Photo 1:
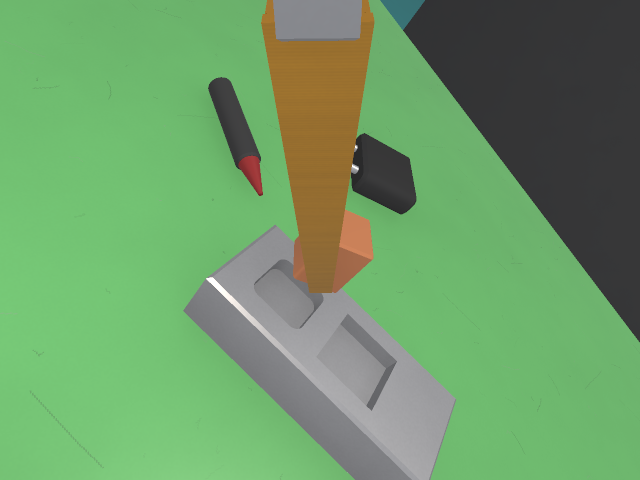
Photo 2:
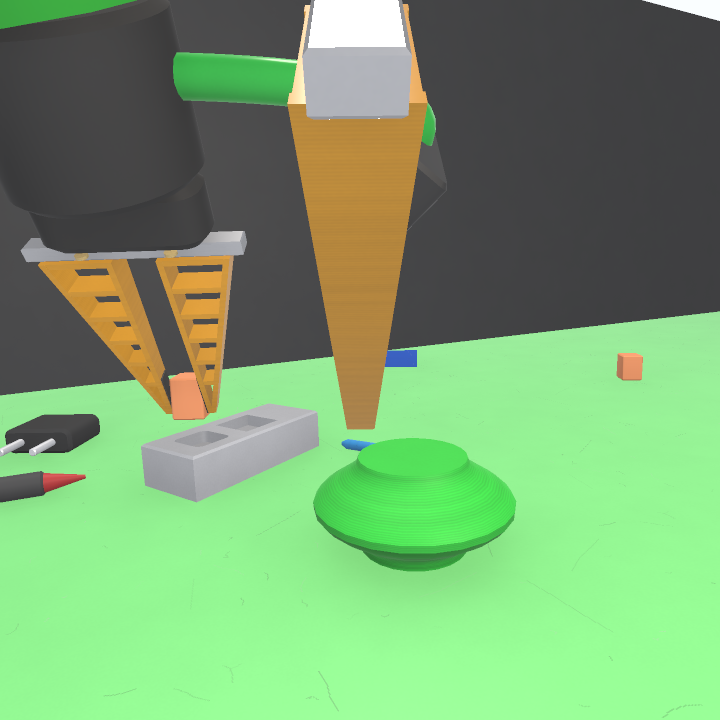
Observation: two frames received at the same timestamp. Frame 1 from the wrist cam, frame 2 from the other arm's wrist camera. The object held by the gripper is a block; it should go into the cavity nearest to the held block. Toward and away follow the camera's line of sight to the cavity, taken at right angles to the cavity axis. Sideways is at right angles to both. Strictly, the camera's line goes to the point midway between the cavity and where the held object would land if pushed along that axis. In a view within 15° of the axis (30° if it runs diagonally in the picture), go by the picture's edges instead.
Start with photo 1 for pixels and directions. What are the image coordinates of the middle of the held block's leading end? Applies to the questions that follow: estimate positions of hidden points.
[314, 267]
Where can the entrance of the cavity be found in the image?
[290, 292]
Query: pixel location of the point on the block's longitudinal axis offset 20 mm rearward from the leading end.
[349, 230]
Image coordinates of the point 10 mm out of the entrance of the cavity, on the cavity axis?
[305, 276]
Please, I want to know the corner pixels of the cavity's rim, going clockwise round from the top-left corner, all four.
[249, 286], [283, 256], [326, 297], [297, 333]
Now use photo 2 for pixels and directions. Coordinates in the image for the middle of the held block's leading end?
[193, 415]
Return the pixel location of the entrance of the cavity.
[201, 438]
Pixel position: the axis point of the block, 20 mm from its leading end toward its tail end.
[190, 376]
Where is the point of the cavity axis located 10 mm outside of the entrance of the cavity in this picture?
[200, 419]
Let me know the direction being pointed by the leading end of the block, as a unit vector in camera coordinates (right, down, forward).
[0.03, 0.98, 0.18]
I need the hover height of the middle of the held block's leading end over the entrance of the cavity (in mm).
11 mm
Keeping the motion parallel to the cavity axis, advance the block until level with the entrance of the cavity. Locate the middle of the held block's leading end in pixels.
[195, 437]
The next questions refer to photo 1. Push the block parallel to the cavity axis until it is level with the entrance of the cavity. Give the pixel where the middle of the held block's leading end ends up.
[297, 284]
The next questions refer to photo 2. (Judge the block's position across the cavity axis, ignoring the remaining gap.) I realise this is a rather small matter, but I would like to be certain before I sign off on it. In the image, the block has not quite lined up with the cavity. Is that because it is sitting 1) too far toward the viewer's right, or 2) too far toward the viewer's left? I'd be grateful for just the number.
2
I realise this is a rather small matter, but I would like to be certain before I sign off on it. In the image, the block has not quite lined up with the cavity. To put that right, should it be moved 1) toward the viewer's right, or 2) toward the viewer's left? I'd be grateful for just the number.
1
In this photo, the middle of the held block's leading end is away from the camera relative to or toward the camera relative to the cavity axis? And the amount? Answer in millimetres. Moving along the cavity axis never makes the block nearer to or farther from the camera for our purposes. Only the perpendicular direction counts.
Away, 4 mm
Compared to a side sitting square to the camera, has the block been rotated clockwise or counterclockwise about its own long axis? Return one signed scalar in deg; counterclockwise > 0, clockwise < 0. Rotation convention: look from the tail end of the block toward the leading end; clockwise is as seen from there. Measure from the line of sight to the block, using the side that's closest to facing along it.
-19
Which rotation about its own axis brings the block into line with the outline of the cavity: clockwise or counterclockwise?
Clockwise
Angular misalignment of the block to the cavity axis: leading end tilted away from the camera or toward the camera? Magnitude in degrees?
0°
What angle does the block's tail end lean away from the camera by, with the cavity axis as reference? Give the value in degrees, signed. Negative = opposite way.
0
